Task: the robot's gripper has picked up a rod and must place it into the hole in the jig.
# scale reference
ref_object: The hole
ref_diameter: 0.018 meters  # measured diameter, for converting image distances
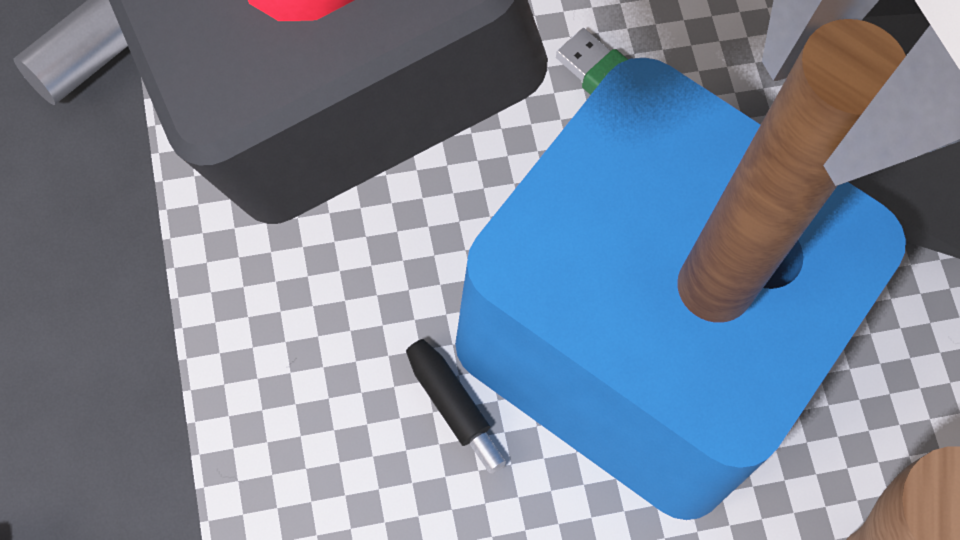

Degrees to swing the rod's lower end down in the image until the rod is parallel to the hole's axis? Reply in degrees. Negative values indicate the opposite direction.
0
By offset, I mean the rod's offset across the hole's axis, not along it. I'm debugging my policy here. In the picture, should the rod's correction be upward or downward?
Upward
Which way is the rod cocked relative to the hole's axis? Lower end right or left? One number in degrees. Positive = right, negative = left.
0
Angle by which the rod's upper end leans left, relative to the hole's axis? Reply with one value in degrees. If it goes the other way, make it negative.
0
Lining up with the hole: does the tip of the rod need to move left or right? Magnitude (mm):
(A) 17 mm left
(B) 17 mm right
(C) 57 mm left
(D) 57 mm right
B
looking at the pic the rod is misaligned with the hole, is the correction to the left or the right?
to the right
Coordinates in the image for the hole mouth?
[766, 254]
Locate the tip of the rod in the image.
[715, 286]
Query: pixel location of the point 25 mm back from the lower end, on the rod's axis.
[742, 244]
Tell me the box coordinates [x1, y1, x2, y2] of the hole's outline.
[730, 220, 803, 288]
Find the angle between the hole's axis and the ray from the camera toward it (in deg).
27
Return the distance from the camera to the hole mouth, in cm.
34.8 cm
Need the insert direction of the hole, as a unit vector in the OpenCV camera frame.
[-0.06, 0.36, 0.93]
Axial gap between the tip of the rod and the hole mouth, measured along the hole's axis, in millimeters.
15 mm
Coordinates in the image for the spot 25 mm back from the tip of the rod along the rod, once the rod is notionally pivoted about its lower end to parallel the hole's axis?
[741, 244]
